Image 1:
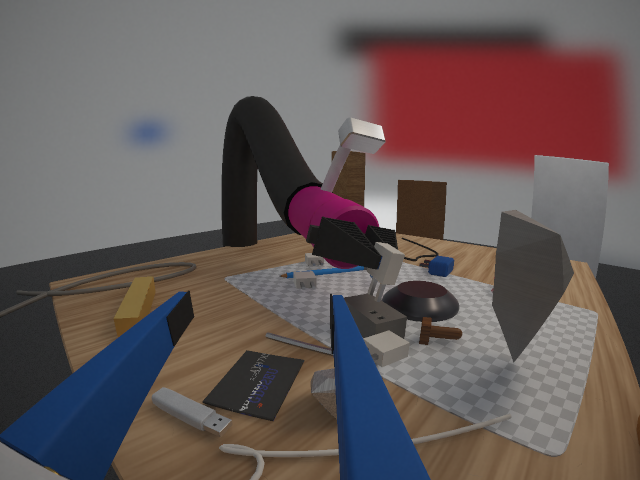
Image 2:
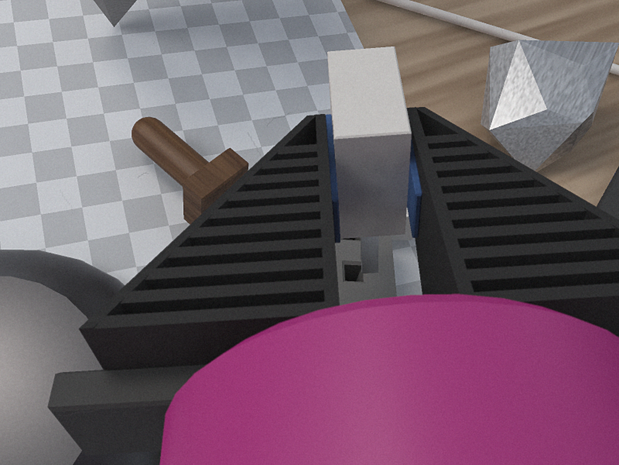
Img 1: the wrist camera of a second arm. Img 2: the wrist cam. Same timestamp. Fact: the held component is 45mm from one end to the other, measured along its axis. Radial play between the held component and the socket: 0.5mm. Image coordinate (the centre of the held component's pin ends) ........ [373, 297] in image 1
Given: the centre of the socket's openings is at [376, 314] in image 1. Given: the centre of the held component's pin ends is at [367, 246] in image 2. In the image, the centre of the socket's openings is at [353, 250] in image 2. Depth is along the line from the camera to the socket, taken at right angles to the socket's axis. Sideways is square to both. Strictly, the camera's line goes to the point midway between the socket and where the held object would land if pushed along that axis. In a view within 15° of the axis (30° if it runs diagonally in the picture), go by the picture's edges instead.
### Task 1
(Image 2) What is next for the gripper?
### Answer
Swing the held component's back end 14° right and 4° to the near side, pivoting on its lower end. Shift the held component 2.7 mm left and 6.0 mm to the far side. Then slide it straight in.

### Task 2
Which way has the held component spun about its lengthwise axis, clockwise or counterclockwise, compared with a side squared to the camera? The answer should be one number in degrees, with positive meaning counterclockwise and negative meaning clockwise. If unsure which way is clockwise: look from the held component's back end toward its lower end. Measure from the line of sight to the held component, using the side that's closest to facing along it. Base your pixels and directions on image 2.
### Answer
5

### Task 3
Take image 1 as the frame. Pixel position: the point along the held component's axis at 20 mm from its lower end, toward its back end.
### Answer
[380, 276]

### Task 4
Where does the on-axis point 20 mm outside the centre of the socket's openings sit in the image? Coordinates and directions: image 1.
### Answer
[378, 292]

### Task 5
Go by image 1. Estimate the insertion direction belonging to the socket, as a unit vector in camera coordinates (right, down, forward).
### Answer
[-0.01, 0.98, 0.20]

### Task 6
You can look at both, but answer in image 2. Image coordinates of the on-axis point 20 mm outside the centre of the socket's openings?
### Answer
[370, 206]

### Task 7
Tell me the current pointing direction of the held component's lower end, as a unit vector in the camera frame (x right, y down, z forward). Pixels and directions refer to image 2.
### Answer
[0.07, 0.64, 0.76]

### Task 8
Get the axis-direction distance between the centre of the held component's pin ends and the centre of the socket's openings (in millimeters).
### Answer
13.4

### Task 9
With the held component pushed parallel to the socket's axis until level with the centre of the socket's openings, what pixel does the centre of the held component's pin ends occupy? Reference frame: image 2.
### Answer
[355, 273]

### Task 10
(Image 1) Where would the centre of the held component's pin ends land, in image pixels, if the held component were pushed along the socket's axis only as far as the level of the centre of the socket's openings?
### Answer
[372, 311]
